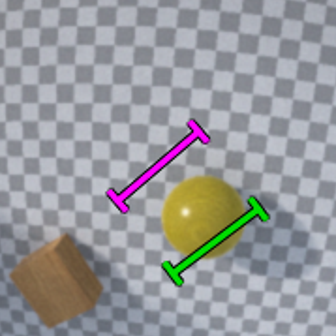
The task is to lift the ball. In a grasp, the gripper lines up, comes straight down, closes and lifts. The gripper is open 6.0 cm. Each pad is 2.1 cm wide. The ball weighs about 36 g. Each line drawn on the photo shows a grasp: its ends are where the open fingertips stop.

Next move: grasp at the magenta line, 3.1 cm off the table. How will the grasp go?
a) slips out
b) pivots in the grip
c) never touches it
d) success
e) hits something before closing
c
